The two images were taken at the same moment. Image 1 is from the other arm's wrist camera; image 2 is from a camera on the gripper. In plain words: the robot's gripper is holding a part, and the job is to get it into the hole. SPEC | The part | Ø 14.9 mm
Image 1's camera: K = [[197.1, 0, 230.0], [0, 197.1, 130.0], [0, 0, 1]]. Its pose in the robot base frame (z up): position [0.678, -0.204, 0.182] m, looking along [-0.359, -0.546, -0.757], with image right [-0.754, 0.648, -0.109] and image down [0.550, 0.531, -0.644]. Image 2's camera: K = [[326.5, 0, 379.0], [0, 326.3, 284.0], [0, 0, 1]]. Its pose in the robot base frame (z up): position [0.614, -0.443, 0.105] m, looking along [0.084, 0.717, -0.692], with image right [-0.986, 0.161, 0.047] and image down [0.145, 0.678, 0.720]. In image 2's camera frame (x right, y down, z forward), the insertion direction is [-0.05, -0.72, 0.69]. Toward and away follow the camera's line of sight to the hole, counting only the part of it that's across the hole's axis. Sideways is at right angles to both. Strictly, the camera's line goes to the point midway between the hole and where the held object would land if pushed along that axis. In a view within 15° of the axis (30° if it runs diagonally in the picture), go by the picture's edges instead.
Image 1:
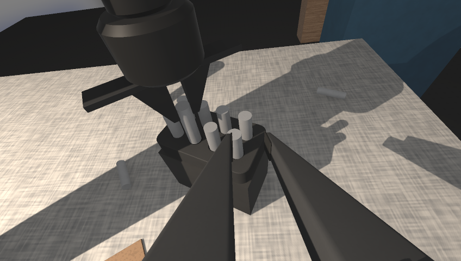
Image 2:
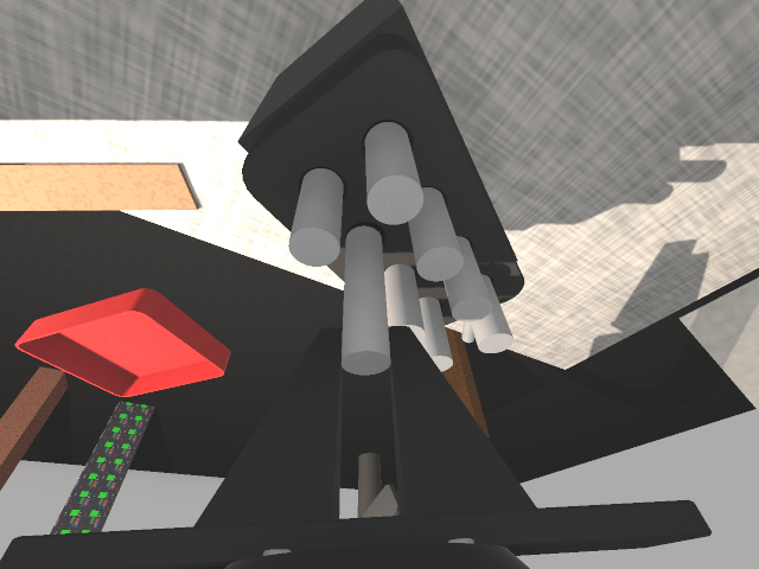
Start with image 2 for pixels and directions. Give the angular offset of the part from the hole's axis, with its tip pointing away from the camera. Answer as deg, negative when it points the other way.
-2
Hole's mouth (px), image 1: x=196, y=138
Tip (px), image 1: x=195, y=139
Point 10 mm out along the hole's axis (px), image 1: x=193, y=133
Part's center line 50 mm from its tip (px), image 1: x=184, y=110
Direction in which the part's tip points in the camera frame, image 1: [0.10, 0.62, 0.78]
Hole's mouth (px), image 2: x=365, y=239
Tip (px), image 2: x=363, y=240
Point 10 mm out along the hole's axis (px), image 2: x=366, y=254
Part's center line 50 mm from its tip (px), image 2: x=365, y=343
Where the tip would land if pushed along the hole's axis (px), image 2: x=363, y=239
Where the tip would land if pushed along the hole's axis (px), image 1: x=195, y=139
